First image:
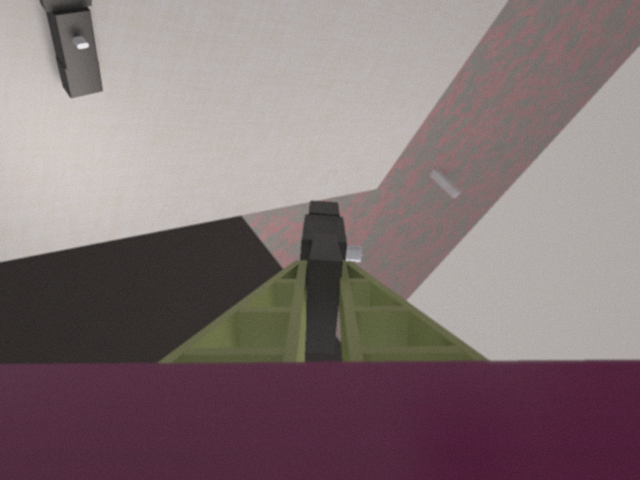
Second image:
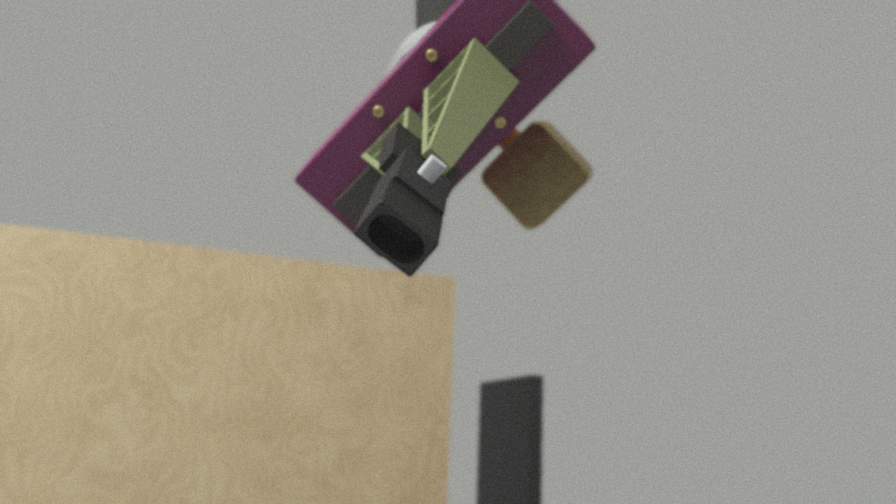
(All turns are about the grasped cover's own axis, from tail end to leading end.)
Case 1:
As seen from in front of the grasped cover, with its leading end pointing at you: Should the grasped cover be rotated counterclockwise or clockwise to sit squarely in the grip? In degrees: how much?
5 degrees clockwise
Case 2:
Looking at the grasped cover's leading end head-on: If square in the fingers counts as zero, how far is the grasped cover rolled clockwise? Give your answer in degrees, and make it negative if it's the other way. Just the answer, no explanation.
-5
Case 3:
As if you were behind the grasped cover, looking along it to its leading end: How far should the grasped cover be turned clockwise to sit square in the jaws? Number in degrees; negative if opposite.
-5
